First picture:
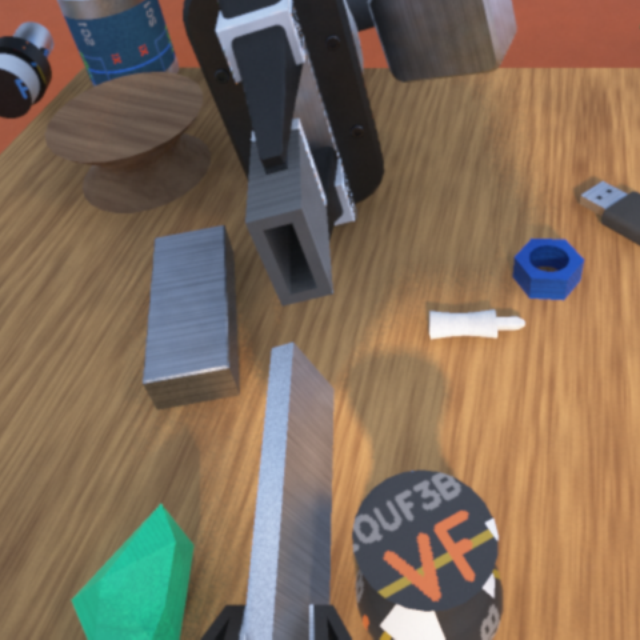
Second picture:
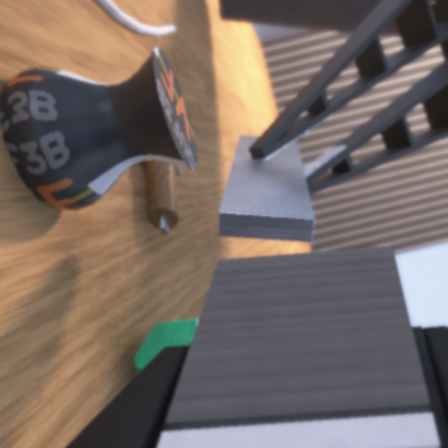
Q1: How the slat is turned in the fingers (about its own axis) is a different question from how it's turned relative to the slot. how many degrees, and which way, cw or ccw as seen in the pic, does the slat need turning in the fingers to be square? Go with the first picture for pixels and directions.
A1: 28° cw
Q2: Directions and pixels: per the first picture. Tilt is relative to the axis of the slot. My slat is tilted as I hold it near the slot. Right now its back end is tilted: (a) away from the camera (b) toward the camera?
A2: a
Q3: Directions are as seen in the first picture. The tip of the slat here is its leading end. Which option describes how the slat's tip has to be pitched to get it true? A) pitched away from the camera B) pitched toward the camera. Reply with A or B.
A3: A
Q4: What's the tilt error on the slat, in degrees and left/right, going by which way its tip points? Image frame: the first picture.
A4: 4° right
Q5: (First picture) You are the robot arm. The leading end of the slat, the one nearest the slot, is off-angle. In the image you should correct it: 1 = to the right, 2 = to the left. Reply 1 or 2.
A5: 2
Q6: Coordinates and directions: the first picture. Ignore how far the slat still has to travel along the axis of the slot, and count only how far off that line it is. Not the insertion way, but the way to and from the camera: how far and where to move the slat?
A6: 9.3 mm closer to the camera
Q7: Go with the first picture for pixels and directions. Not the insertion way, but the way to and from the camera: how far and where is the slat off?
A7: 9.3 mm too far from the camera
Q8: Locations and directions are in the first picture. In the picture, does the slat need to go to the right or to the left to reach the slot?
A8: It needs to go to the left.
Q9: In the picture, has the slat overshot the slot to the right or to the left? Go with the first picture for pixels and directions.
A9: It has overshot to the right.
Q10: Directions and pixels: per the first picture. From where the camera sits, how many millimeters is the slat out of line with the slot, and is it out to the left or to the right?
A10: 2.6 mm, to the right
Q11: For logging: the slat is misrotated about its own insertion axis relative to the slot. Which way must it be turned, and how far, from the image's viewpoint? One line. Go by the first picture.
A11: clockwise 11 degrees
